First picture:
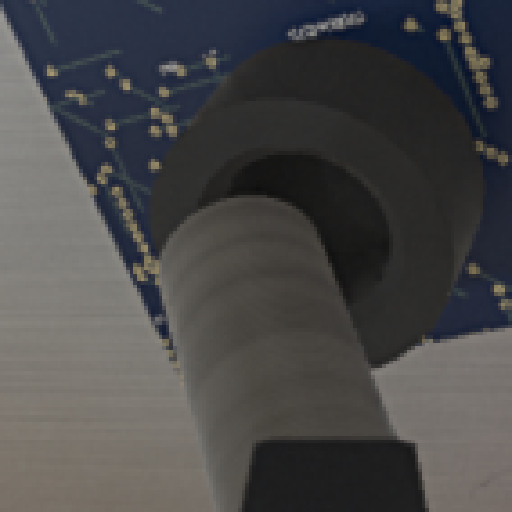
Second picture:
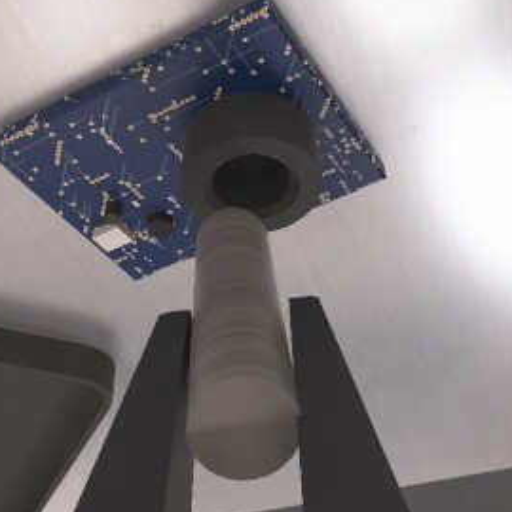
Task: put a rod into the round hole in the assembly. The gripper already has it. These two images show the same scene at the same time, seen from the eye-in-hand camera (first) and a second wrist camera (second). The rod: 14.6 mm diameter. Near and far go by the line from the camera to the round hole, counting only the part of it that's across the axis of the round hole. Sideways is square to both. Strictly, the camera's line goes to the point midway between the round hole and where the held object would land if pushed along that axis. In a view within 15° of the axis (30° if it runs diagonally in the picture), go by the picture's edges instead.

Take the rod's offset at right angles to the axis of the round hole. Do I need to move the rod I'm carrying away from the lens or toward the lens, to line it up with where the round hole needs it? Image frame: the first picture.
I need to move it away from the lens.

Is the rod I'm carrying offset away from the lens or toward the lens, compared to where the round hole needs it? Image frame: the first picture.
It's offset toward the lens.

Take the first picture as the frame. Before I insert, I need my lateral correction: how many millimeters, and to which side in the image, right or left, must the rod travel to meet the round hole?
3 mm, right

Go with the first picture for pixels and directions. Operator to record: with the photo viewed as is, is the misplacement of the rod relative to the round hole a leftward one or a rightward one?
Leftward

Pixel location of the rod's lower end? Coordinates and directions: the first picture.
[240, 266]

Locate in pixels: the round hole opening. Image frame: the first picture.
[298, 242]

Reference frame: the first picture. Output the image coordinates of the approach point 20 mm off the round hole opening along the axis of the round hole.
[230, 360]

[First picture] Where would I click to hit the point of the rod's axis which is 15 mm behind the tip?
[275, 374]

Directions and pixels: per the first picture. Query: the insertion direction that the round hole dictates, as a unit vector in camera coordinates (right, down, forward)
[0.27, -0.41, 0.87]

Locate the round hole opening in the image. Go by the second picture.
[252, 188]

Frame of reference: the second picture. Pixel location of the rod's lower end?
[232, 242]

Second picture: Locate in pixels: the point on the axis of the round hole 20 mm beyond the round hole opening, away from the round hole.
[256, 264]

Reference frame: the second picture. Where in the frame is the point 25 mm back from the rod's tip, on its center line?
[235, 297]

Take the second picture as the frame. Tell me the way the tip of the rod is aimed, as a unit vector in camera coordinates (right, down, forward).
[-0.04, -0.19, 0.98]

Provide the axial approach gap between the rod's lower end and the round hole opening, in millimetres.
13

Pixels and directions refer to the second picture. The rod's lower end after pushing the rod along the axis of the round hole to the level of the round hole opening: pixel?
[230, 195]

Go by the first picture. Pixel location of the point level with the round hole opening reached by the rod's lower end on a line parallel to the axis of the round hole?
[284, 196]

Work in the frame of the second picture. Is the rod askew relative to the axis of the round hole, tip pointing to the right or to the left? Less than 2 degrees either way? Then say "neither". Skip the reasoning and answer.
neither
